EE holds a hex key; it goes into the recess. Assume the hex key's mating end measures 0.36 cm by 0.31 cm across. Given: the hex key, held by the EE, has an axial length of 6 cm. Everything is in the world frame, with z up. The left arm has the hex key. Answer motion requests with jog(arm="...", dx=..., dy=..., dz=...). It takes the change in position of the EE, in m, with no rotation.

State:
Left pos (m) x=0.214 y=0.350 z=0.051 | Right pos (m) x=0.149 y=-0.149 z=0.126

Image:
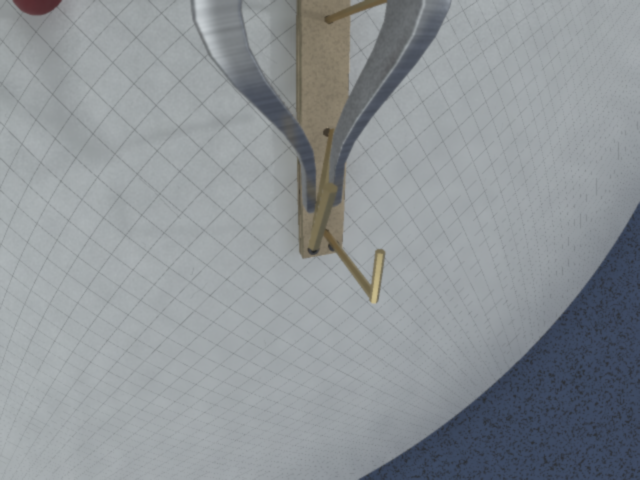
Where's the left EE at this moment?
x=0.214 y=0.350 z=0.051
